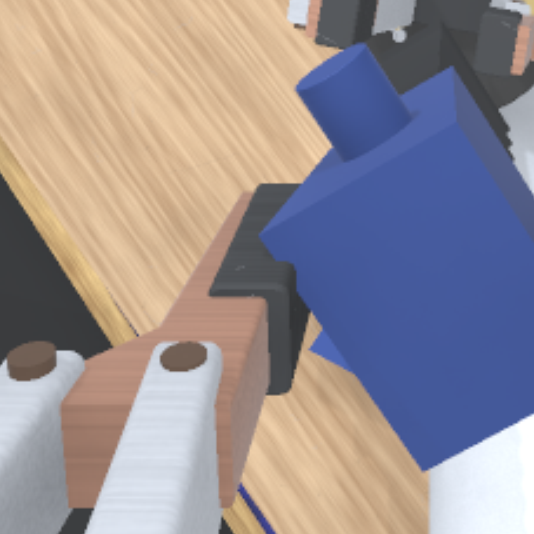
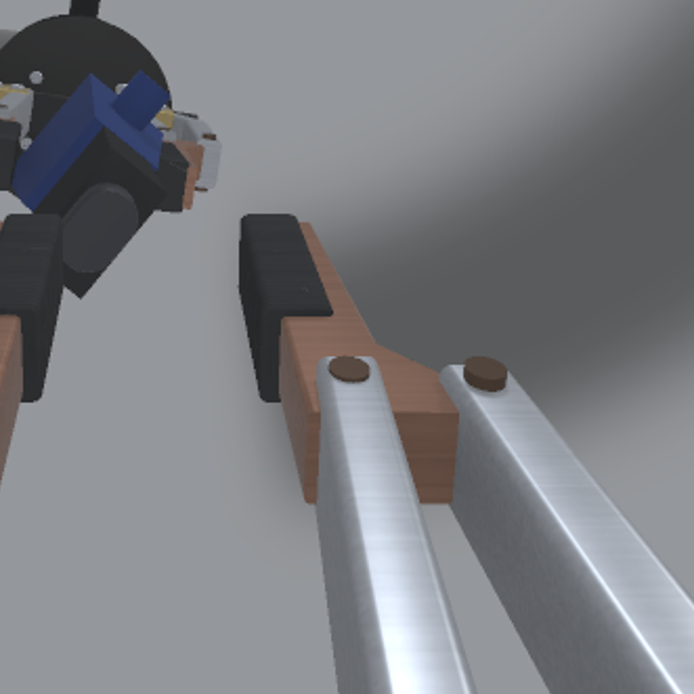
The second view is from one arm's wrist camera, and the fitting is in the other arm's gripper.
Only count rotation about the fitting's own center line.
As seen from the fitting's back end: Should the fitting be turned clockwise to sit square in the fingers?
Yes

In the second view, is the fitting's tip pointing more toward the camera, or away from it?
Toward
